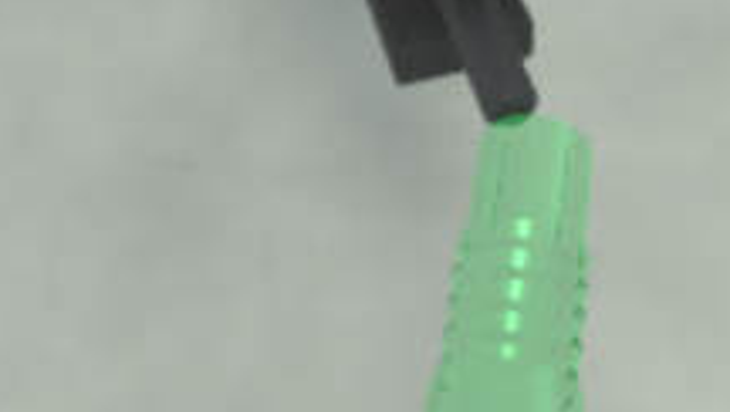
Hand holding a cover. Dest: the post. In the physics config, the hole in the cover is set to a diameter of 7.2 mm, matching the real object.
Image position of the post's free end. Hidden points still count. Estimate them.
x=513, y=113
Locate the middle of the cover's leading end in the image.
x=536, y=147
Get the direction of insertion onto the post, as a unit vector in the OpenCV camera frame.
[-0.30, -0.85, 0.43]
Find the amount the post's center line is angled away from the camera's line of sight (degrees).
49
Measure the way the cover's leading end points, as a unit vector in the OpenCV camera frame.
[0.10, -0.93, 0.37]
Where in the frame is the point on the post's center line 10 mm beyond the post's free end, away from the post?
x=541, y=178
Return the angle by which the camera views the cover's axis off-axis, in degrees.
54
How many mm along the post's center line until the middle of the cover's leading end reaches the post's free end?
5.1 mm
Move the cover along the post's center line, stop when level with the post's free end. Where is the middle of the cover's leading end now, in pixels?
x=522, y=115
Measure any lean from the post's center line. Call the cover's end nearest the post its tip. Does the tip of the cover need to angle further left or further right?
Further left
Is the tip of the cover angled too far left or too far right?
Too far right
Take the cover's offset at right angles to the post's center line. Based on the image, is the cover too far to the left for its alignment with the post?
No
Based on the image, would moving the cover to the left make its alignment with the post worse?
No
